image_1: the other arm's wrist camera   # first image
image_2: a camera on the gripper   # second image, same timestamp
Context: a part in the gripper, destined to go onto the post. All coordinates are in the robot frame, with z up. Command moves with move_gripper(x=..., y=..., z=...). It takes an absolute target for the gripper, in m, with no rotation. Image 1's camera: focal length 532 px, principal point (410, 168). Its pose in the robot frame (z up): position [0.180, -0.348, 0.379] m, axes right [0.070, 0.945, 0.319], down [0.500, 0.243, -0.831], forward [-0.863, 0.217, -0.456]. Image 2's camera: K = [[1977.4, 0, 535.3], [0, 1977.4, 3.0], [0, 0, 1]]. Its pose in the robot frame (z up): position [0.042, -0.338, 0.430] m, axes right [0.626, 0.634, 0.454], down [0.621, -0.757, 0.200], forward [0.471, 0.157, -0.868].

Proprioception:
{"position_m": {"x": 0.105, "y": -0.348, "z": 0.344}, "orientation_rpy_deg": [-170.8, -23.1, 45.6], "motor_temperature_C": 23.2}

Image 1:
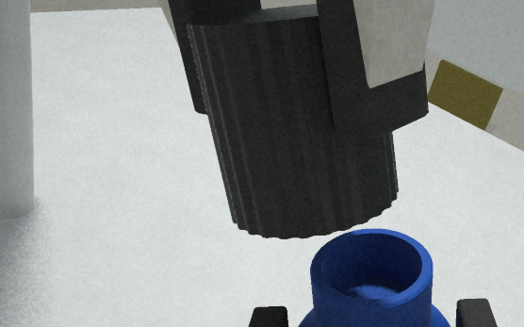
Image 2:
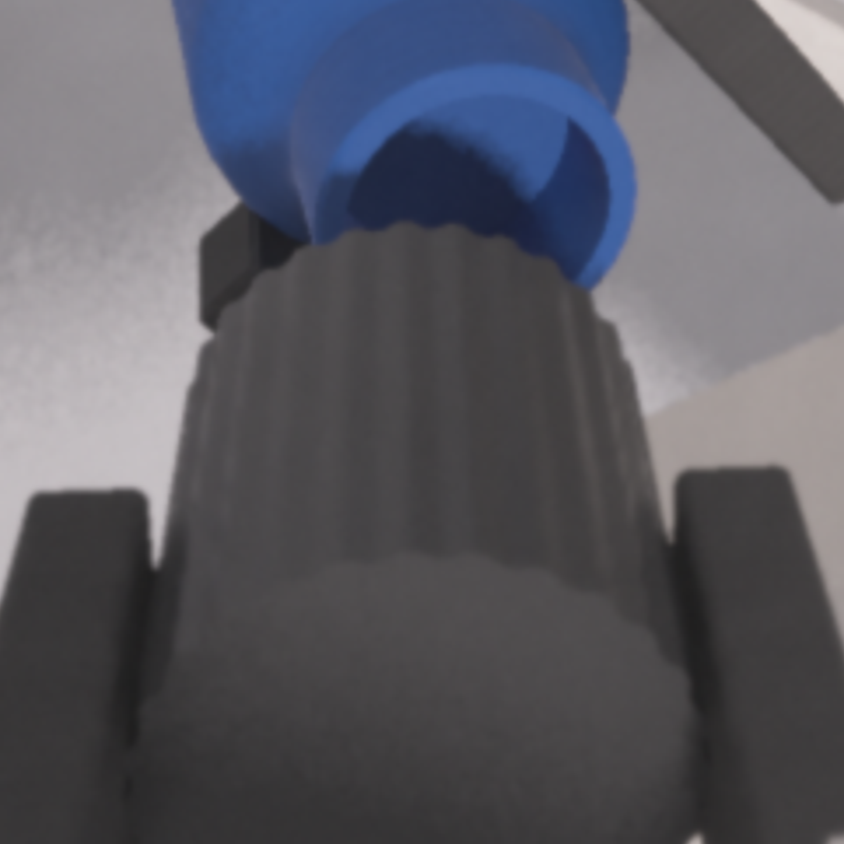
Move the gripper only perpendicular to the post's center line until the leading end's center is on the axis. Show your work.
Now at {"x": 0.105, "y": -0.348, "z": 0.344}
Move by {"x": 0.001, "y": 0.008, "z": 0.003}
x: 0.105 + 0.001 = 0.106
y: -0.348 + 0.008 = -0.340
z: 0.344 + 0.003 = 0.347
Final answer: move_gripper(x=0.106, y=-0.340, z=0.347)
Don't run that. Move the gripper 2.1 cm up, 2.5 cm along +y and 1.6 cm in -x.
move_gripper(x=0.089, y=-0.323, z=0.365)
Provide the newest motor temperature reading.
23.2 C
